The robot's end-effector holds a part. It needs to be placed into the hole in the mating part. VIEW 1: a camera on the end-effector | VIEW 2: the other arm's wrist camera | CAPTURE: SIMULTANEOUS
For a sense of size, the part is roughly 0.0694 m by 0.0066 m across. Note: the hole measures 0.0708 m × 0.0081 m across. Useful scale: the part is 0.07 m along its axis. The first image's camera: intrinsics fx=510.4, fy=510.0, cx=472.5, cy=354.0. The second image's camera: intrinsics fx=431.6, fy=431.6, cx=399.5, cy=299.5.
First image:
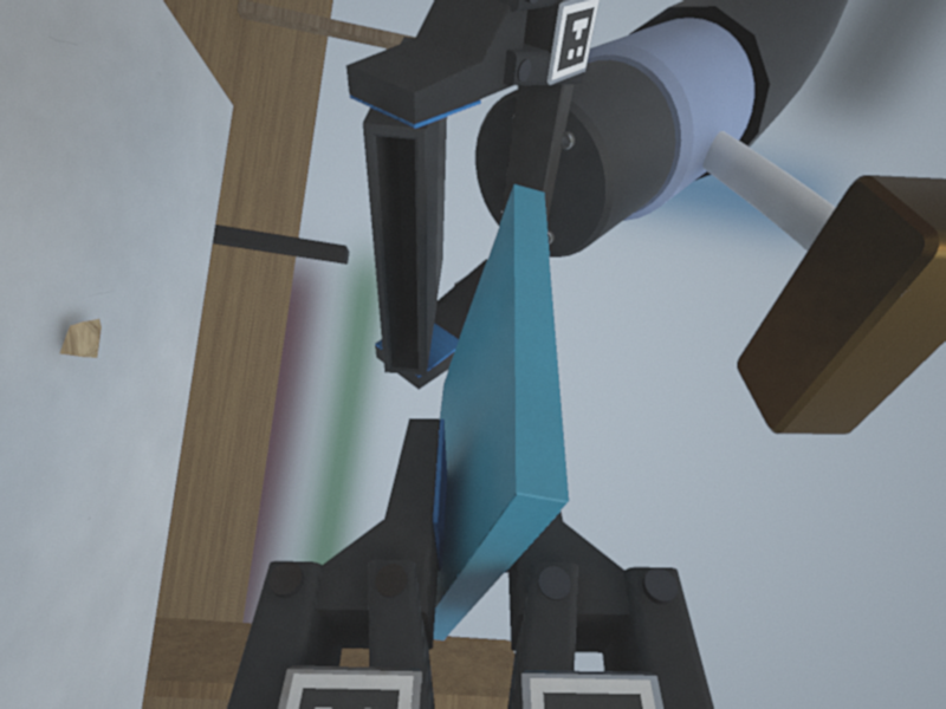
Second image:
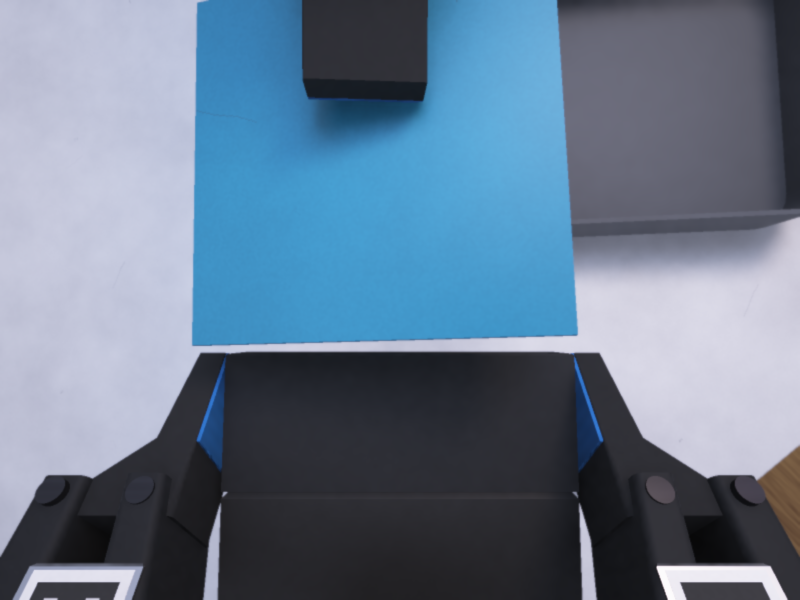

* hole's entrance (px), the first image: (400, 276)
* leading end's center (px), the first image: (484, 305)
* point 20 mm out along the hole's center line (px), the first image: (388, 330)
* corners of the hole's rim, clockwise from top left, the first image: (375, 137), (414, 140), (418, 370), (391, 368)
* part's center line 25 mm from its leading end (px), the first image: (480, 380)
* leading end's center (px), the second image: (373, 341)
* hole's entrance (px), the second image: (400, 352)
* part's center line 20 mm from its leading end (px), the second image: (370, 233)
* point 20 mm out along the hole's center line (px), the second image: (400, 267)
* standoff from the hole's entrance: 3 mm
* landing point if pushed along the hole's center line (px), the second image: (373, 357)
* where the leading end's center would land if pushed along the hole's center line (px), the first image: (484, 298)
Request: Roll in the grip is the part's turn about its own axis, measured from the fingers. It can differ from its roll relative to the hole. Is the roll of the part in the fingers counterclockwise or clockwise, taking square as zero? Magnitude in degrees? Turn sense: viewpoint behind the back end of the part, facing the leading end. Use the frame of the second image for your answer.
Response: 14° clockwise
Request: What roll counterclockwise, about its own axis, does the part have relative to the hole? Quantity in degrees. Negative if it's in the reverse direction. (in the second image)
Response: -11
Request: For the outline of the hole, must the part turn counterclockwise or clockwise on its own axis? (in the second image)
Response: counterclockwise
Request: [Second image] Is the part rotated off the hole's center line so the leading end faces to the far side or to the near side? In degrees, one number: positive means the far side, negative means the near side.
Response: 0
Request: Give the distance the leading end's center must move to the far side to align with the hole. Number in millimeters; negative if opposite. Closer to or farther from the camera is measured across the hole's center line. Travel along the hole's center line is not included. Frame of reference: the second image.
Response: +22
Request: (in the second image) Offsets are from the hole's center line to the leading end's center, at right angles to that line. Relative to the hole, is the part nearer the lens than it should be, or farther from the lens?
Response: Nearer
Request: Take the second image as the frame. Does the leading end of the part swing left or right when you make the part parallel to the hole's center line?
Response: left
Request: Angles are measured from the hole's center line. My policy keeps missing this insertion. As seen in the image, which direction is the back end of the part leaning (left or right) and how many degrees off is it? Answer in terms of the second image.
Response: Left, 2 degrees
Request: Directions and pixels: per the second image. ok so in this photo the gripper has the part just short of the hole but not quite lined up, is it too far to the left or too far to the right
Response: too far to the left
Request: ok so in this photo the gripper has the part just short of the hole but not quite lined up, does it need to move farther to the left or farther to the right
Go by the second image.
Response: farther to the right
